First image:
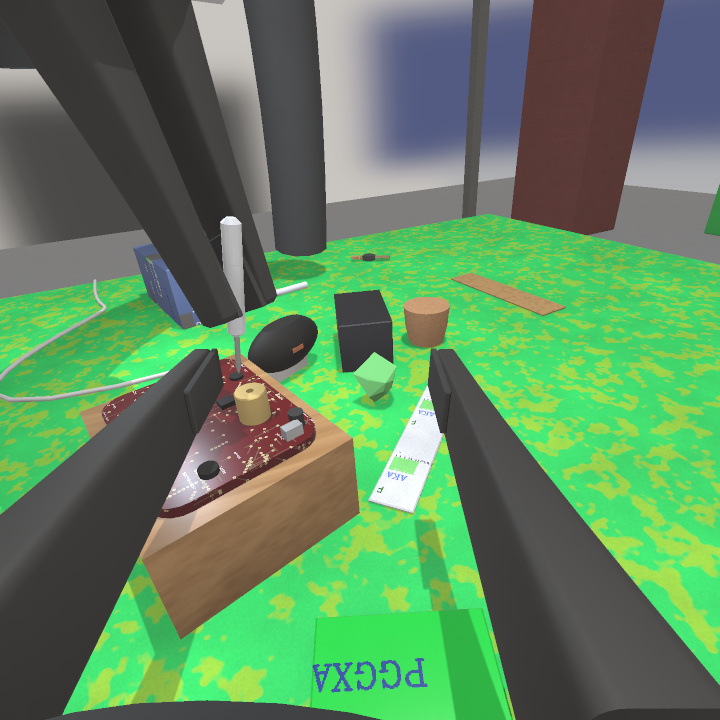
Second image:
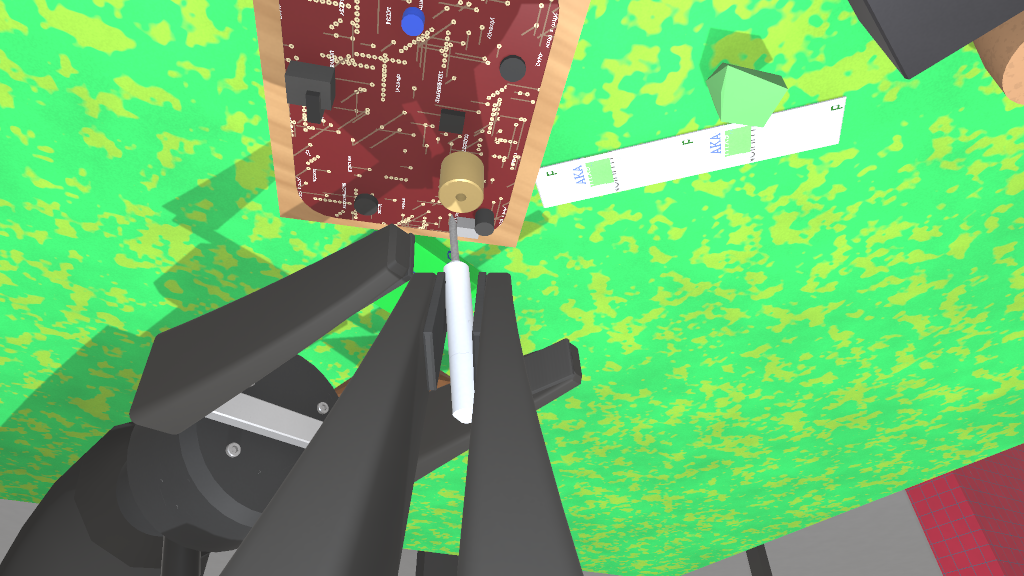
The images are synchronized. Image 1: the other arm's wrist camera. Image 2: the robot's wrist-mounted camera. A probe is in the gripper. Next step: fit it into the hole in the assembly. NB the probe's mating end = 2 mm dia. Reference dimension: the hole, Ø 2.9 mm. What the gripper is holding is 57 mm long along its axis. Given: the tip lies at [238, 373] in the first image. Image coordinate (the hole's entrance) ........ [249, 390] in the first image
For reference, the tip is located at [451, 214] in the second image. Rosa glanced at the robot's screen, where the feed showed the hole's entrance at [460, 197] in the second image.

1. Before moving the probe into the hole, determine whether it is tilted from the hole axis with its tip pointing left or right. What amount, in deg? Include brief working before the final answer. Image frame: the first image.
Tip at [238, 373]
50 mm back along its center line: [231, 239]
If it were straight, that would be at [207, 239]
The difference has a component of 24.0 px right
At about 3.25 px/mm, that's 24.0 / 3.25 = 7.4 mm
Its rear end leans asin(7.4 / 50) = 9° that way, so its tip points left
Answer: 9° left
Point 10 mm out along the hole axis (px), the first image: [244, 368]
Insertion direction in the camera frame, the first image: [0.06, 0.87, 0.49]
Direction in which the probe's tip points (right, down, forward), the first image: [-0.09, 0.87, 0.49]
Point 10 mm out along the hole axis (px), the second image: [459, 222]
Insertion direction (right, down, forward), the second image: [-0.02, -0.77, 0.64]
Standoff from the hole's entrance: 8.4 mm
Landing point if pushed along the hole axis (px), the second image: [453, 193]
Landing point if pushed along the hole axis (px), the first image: [243, 391]
